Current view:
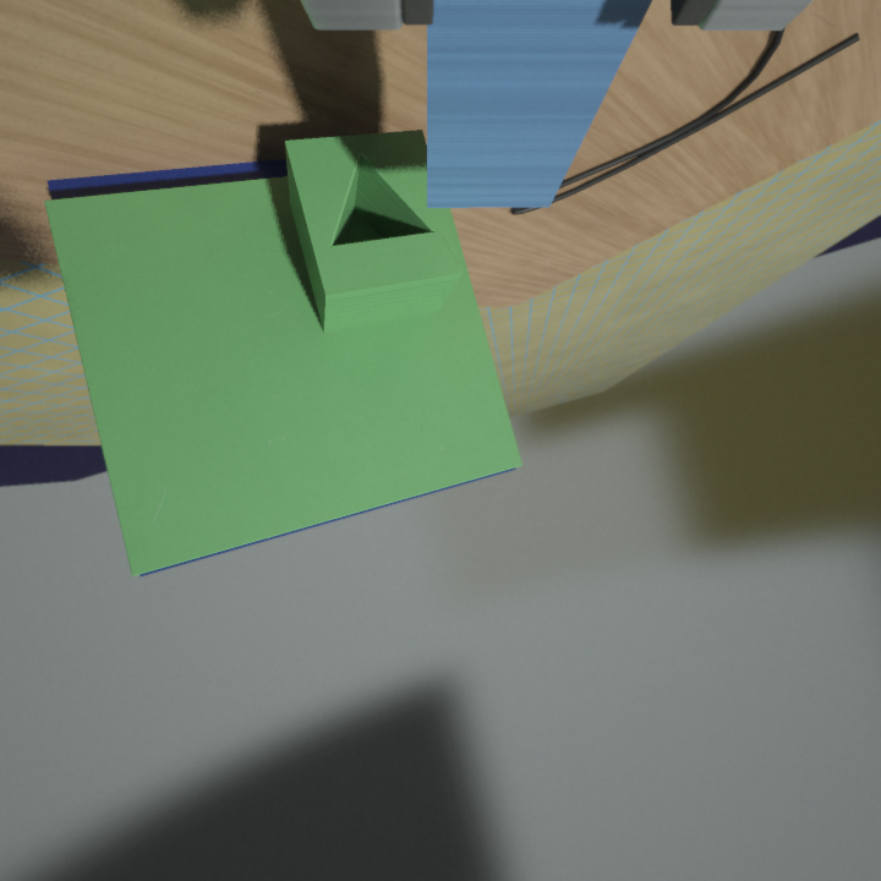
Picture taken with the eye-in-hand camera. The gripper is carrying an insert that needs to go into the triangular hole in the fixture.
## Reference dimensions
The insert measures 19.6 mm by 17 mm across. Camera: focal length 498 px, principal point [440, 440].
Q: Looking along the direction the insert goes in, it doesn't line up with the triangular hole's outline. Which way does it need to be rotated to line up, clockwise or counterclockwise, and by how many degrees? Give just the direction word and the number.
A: counterclockwise 14
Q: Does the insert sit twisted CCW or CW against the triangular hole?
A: It sits twisted 14° CW.
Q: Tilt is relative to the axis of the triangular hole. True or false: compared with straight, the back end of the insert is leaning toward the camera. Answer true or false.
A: true
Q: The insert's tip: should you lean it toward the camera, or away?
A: toward
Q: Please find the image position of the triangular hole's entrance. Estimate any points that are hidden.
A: [376, 208]
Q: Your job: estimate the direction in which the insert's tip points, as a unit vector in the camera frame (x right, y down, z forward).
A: [-0.03, 0.02, 1.00]
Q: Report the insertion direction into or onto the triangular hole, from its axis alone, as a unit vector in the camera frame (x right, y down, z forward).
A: [-0.24, 0.12, 0.96]
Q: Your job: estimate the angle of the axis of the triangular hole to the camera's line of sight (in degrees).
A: 32 deg
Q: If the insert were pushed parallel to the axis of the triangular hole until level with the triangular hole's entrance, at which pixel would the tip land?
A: [450, 244]
